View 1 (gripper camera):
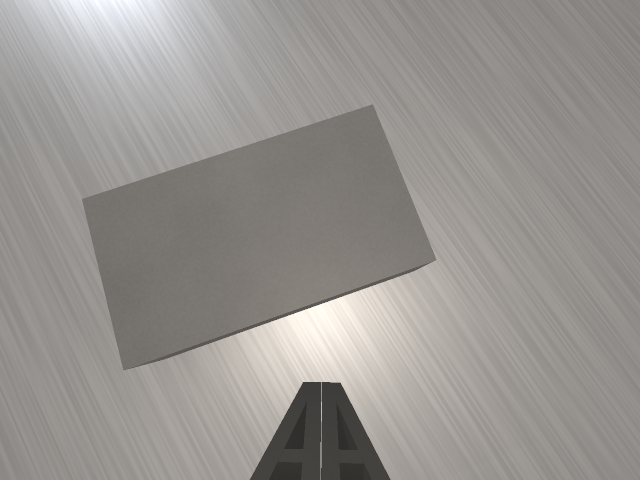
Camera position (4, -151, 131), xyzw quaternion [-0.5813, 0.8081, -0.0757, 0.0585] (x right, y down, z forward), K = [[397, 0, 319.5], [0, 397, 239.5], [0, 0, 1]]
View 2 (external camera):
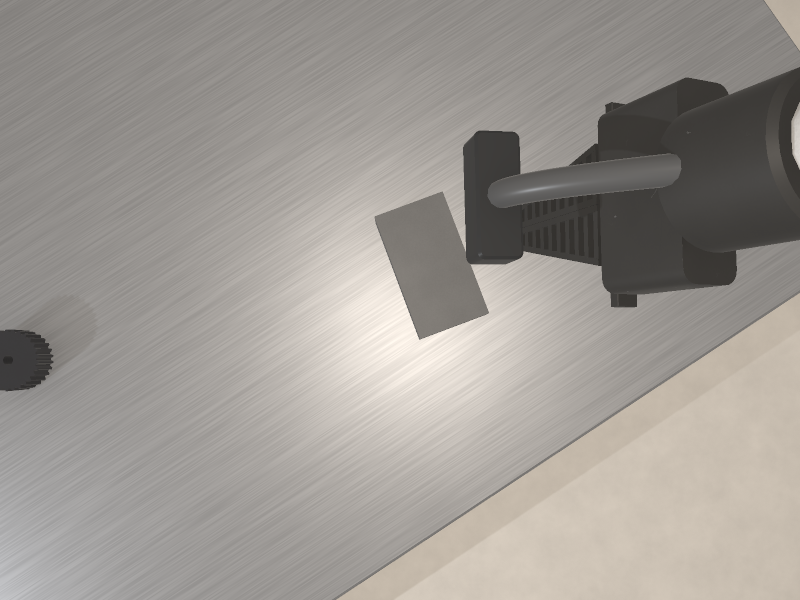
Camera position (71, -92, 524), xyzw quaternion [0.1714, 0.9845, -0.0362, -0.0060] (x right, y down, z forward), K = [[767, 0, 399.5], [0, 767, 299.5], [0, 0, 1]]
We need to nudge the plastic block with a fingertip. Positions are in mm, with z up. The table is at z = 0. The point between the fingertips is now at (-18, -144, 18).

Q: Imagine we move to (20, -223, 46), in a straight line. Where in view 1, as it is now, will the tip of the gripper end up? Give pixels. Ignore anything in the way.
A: (598, 146)

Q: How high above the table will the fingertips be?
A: 46 mm

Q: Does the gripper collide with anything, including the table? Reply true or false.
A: false

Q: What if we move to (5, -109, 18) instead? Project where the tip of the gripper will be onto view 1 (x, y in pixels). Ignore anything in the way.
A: (176, 362)

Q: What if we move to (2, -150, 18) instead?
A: (319, 324)

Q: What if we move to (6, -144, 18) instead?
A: (294, 316)
